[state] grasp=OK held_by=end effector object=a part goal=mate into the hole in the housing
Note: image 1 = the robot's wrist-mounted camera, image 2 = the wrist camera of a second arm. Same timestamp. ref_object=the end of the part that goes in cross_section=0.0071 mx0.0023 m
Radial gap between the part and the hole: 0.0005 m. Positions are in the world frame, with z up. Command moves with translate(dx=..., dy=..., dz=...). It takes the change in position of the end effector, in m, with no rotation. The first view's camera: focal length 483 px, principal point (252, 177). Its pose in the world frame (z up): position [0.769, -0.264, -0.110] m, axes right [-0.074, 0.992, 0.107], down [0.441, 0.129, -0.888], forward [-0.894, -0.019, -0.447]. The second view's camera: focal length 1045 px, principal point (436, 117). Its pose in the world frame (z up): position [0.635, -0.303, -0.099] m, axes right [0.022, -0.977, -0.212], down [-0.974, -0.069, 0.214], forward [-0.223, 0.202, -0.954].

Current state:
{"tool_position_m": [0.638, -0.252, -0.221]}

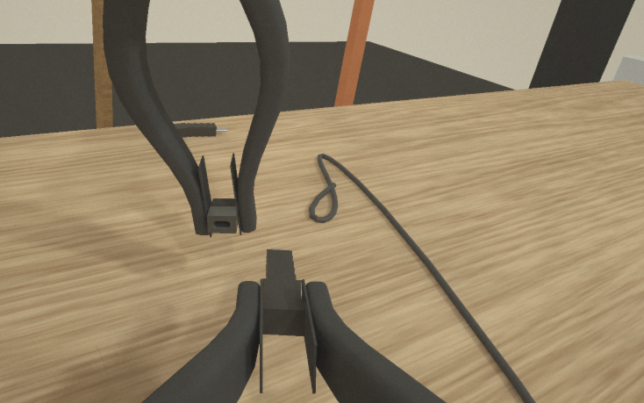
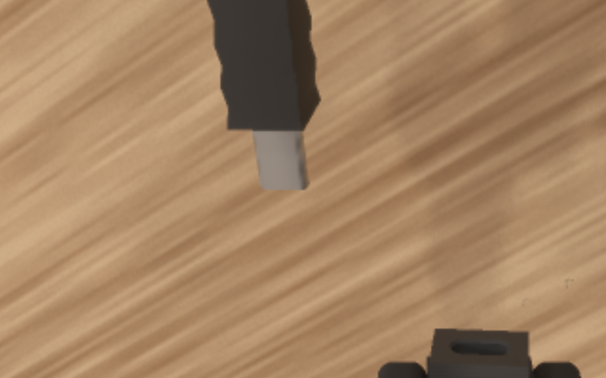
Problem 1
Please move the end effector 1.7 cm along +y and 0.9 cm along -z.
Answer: translate(dx=0.000, dy=0.017, dz=-0.009)
